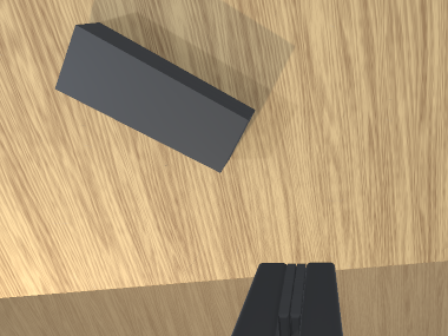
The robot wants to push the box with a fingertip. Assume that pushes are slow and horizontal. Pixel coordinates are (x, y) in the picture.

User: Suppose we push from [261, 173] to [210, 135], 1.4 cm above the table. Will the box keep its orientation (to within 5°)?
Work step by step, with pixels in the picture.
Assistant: In the picture, it goes mostly left.
The center of mass is at [161, 100].
The push's line passes through the center of mass.
Pushing left, through the center of mass, slides it with almost no turn.
Answer: Yes
